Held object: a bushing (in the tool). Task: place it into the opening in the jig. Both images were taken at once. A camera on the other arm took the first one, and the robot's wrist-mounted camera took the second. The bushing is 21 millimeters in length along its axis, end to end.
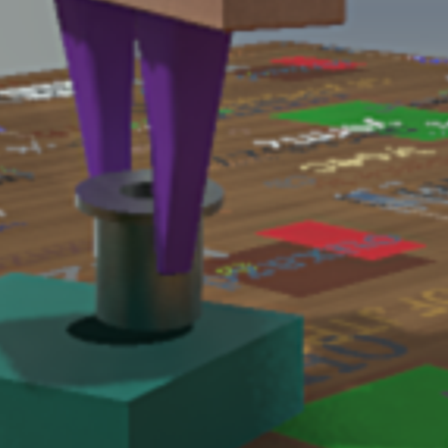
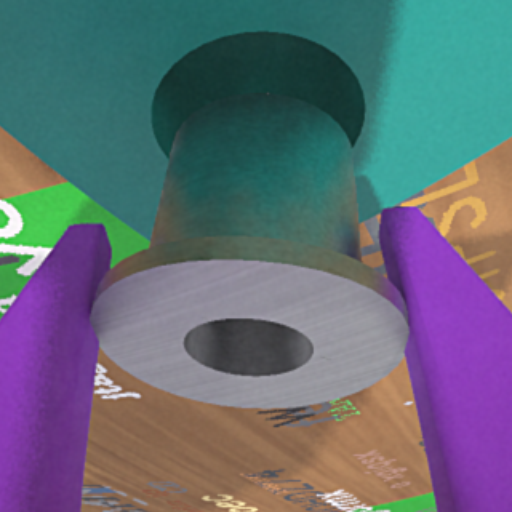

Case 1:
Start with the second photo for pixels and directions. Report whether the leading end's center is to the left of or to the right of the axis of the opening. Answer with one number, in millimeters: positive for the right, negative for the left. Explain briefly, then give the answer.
Leading end at (262, 163), opening at (258, 121)
Gap along the axis ≈ 2.4 mm
Pushed straight in, it lands at (260, 146)
Its miss has a component of 0.3 px to the right
Scale that way ≈ 9.8 px/mm
Offset = 0.3 / 9.8 = 0.0 mm
=> 0.0
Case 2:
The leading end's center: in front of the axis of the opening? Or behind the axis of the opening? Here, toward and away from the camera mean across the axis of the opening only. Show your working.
The second photo: leading end at (262, 163), opening at (258, 121)
The first photo: leading end at (148, 311), opening at (130, 327)
Let g be the gap along the axis, d the offset away from the second photo's camera, and s the offset to the right in the second photo
s ≈ 0.0 mm
In the second photo it looks 4.3 mm out along the axis: 0.66 g + 0.75 d = 4.3
In the first photo it looks 2.7 mm out along the axis: 0.96 g + 0.1 d + 0.26 s = 2.7
Solving: g = 2.4 mm, d = 3.6 mm
=> Behind
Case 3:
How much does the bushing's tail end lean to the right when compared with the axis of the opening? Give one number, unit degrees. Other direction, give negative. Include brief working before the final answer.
Leading end at (262, 163)
20 mm back along its center line: (249, 335)
If it were straight, that would be at (274, 335)
The difference has a component of 24.8 px to the left
At about 12.79 px/mm, that's 24.8 / 12.79 = 1.9 mm
Its tail end leans asin(1.9 / 20) = 5° that way, so its leading end points to the right
=> -5
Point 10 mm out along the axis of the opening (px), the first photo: (128, 270)
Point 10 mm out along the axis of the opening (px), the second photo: (263, 194)
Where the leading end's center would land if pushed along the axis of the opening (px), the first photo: (149, 325)
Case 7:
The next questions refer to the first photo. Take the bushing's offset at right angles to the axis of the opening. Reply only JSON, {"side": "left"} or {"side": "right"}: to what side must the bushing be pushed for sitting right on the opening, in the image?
{"side": "left"}
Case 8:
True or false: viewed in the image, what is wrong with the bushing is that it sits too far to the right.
True
